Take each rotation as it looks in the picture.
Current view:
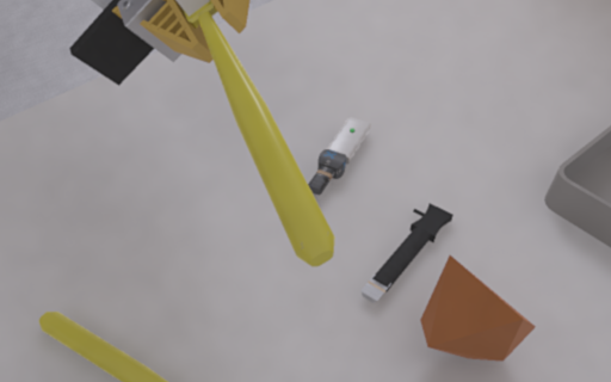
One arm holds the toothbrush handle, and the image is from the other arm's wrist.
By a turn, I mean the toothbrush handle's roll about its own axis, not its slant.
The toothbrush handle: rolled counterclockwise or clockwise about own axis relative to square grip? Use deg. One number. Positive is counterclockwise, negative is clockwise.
-10
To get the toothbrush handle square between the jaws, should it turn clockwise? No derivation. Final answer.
No
